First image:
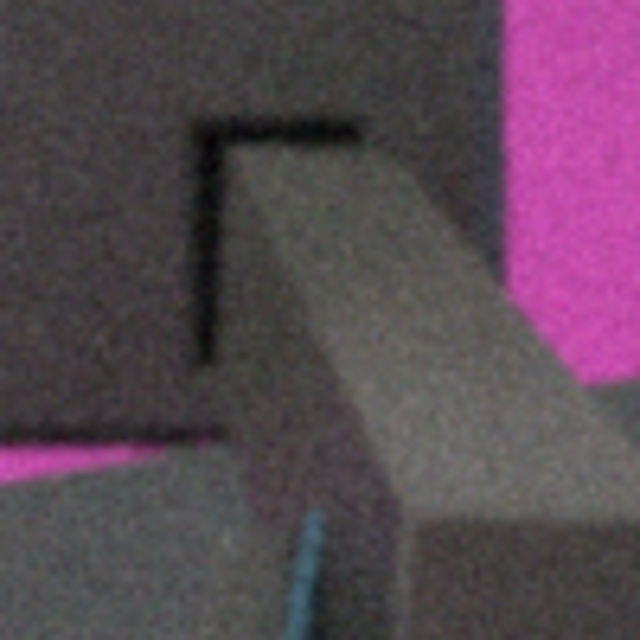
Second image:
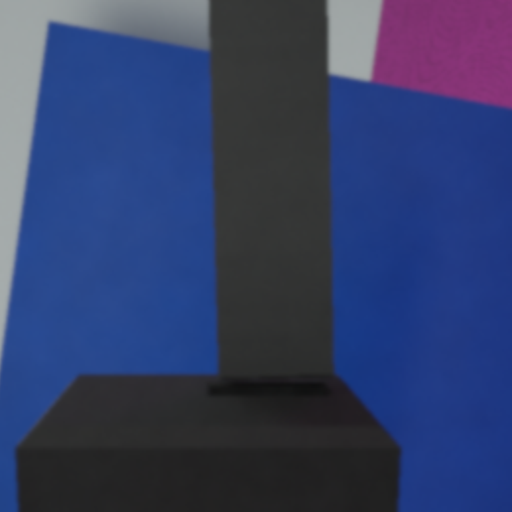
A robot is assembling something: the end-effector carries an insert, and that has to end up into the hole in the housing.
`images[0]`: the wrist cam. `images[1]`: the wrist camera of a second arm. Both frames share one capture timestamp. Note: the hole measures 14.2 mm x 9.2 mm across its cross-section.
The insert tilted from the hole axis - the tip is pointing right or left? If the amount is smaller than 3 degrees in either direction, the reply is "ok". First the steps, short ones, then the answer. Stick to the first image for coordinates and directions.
Tip at [303, 272]
50 mm back along its center line: [420, 503]
If it were straight, that would be at [228, 540]
The difference has a component of 191.3 px right
At about 25.14 px/mm, that's 191.3 / 25.14 = 7.6 mm
Its back end leans asin(7.6 / 50) = 9° that way, so its tip points left
So: Left

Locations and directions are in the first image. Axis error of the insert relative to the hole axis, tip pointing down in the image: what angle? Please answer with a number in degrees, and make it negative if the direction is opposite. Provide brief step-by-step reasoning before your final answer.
Tip at [303, 272]
50 mm back along its center line: [420, 503]
If it were straight, that would be at [228, 540]
The difference has a component of 32.9 px up in the image
At about 24.14 px/mm, that's 32.9 / 24.14 = 1.4 mm
Its back end leans asin(1.4 / 50) = 2° that way, so its tip points down in the image
So: 2

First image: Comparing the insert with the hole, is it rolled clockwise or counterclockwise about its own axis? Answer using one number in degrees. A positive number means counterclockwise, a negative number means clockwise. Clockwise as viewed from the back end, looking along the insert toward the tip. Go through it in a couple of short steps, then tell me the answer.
Across its tip, its midline runs from [221, 270] to [383, 275]
Matched to the hole, that would run from [221, 275] to [383, 270]
So it's rolled about 4° clockwise
So: -4

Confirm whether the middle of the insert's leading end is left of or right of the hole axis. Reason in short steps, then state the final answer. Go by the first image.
Tip at [303, 272], hole at [278, 250]
Gap along the axis ≈ 1.0 mm
Pushed straight in, it lands at [304, 269]
Its miss has a component of 25.4 px right
Scale that way ≈ 17.92 px/mm
Offset = 25.4 / 17.92 = 1.4 mm
So: Right

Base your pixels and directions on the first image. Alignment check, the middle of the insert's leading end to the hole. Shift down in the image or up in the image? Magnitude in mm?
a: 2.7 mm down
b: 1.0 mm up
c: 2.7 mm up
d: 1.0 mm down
b

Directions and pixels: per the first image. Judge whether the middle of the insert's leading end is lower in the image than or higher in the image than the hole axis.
Lower
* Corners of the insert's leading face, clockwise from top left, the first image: [227, 145], [390, 151], [376, 397], [216, 393]
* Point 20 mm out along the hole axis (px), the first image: [251, 334]
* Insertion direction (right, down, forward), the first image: [0.00, -0.21, 0.98]
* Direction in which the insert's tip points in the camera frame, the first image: [-0.15, -0.18, 0.97]
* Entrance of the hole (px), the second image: [268, 388]
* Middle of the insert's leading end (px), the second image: [275, 378]
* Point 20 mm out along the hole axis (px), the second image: [270, 222]
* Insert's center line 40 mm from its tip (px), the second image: [268, 49]
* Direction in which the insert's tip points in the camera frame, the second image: [0.03, 1.00, 0.07]
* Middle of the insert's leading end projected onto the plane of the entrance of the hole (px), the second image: [275, 386]
